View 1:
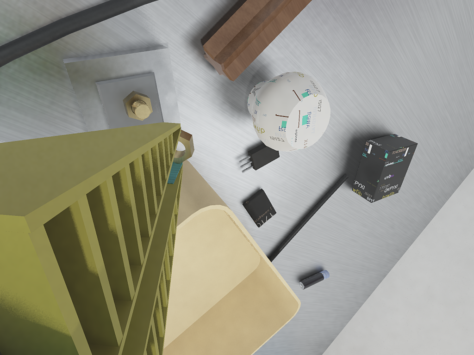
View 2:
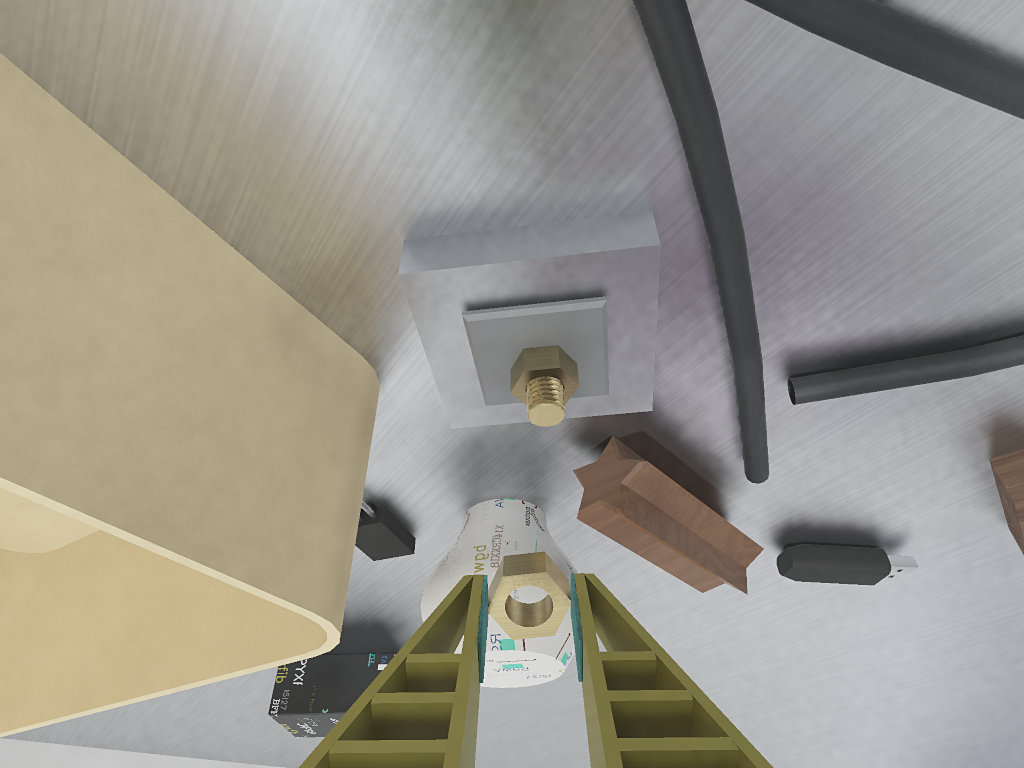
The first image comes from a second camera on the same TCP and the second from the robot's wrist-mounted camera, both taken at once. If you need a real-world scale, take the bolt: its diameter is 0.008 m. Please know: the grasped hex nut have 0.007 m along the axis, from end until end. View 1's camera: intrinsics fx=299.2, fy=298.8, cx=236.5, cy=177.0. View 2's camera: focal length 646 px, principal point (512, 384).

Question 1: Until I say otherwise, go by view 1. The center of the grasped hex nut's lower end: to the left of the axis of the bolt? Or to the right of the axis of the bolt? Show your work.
Leading end at (179, 142), bolt at (143, 112)
Gap along the axis ≈ 32.9 mm
Pushed straight on, it lands at (157, 118)
Its miss has a component of 13.3 px right
Scale that way ≈ 1.94 px/mm
Offset = 13.3 / 1.94 = 6.9 mm
Answer: Right
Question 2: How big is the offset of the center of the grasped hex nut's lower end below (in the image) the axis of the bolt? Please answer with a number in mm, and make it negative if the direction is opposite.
5.0
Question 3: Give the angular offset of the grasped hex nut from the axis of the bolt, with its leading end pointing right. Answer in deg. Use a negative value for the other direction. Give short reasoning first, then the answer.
Leading end at (179, 142)
10 mm back along its center line: (174, 152)
If it were straight, that would be at (187, 151)
The difference has a component of 12.6 px left
At about 2.32 px/mm, that's 12.6 / 2.32 = 5.4 mm
Its back end leans asin(5.4 / 10) = 33° that way, so its leading end points right
Answer: 33
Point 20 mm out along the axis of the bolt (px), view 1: (154, 125)
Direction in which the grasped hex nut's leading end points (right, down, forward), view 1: [0.06, -0.52, 0.85]
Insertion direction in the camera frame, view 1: [-0.49, -0.47, 0.73]
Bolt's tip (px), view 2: (546, 416)
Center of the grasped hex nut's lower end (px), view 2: (528, 583)
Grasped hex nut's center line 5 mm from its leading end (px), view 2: (528, 600)
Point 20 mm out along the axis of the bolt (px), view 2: (551, 501)
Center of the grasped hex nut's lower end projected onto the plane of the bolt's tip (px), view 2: (524, 436)
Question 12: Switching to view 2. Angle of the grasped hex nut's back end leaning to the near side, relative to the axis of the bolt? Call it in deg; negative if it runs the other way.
33
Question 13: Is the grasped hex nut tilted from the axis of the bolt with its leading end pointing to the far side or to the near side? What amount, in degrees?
Far side, 33 degrees
